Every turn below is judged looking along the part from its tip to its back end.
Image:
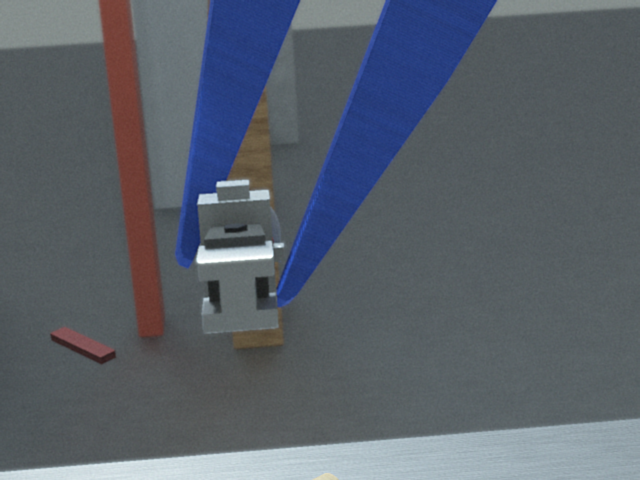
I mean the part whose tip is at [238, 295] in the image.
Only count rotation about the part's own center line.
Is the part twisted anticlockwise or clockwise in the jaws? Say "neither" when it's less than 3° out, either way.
anticlockwise
